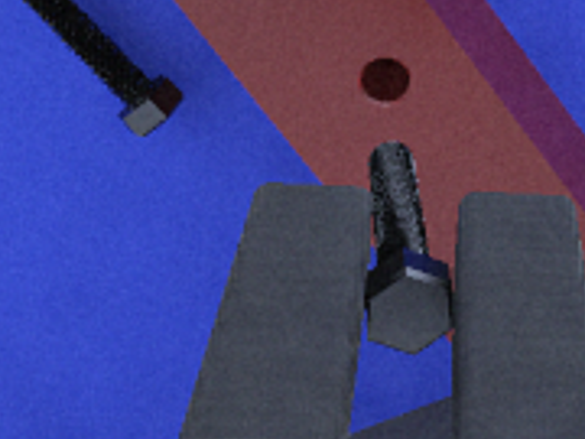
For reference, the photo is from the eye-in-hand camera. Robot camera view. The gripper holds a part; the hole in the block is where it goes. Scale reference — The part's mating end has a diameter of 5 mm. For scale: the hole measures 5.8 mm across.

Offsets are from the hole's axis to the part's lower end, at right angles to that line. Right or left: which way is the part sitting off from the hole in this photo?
right
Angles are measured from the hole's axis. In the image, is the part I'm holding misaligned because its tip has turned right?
No
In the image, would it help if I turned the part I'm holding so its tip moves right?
Yes
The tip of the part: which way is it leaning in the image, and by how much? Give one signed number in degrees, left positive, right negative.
6°
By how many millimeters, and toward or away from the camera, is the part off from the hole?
1.1 mm toward the camera.
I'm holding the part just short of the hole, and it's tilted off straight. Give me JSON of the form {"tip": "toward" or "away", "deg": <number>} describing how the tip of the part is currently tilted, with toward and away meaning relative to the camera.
{"tip": "away", "deg": 2}
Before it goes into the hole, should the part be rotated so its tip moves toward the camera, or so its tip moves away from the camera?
It should be rotated so its tip moves toward the camera.
